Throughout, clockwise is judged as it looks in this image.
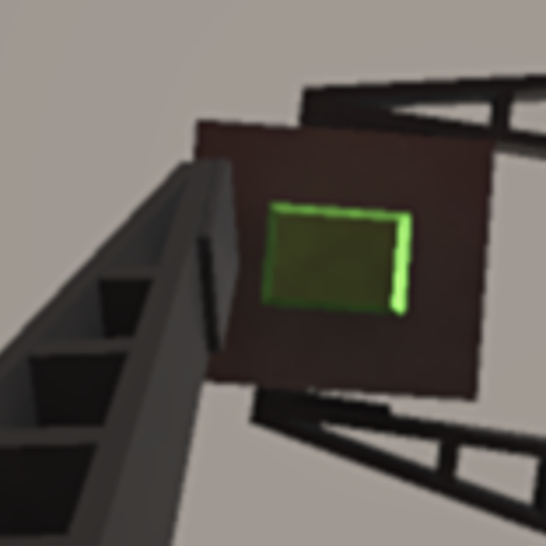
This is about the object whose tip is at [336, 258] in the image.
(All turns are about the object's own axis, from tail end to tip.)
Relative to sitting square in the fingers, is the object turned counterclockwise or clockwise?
counterclockwise
